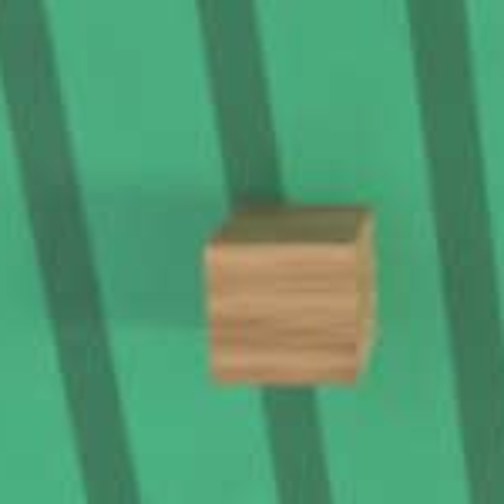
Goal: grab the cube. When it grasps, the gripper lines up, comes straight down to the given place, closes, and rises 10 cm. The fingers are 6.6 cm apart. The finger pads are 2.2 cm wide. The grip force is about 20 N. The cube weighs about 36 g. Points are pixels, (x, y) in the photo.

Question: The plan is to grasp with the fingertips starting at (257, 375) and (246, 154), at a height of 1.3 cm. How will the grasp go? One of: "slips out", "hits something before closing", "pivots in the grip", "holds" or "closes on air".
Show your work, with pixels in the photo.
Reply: Way in: clear.
The fingers overlap it by 2.6 cm from their tips.
Width at the pads: 3.9 cm
Once gripped, the pads press on it head-on.
Weight: about 36 g
Center of mass: (295, 291), 1.4 cm horizontally from the middle of where it's gripped
The pads can hold that.
Answer: holds
